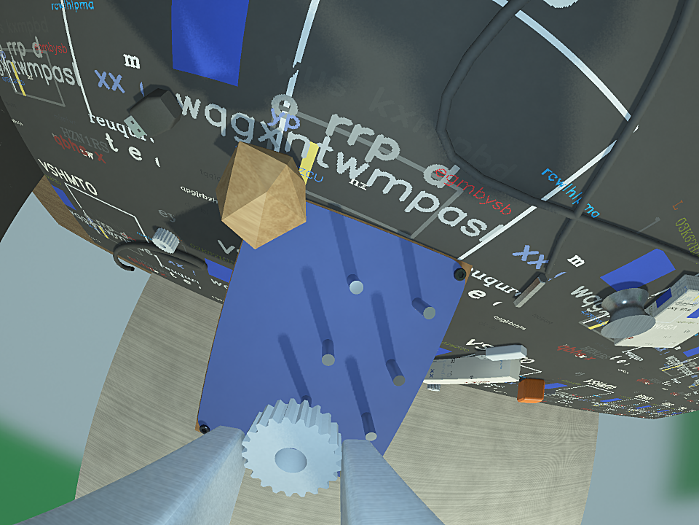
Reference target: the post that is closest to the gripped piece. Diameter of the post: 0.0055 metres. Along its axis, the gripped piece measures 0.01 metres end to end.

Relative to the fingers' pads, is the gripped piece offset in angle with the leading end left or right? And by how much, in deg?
0°
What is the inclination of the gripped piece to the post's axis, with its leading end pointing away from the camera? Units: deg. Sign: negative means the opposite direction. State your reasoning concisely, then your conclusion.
Leading end at (295, 438)
10 mm back along its center line: (290, 460)
If it were straight, that would be at (292, 466)
The difference has a component of 4.7 px toward the camera
At about 3.21 px/mm, that's 4.7 / 3.21 = 1.5 mm
Its tail end leans asin(1.5 / 10) = 9° that way, so its leading end points away from the camera
Final answer: 9
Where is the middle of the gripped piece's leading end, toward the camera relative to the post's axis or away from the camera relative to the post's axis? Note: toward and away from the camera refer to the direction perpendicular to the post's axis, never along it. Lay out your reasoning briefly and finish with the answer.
Leading end at (295, 438), post at (328, 360)
Gap along the axis ≈ 58.3 mm
Pushed straight on, it lands at (307, 348)
Its miss has a component of 10.6 px toward the camera
Scale that way ≈ 2.19 px/mm
Offset = 10.6 / 2.19 = 4.8 mm
Final answer: Toward
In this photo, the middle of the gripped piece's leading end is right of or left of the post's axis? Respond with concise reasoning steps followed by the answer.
Leading end at (295, 438), post at (328, 360)
Gap along the axis ≈ 58.3 mm
Pushed straight on, it lands at (307, 348)
Its miss has a component of 20.9 px left
Scale that way ≈ 2.42 px/mm
Offset = 20.9 / 2.42 = 8.6 mm
Final answer: Left
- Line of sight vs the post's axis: 25°
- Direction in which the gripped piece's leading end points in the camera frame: [-0.05, 0.04, 1.00]
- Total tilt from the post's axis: 9°
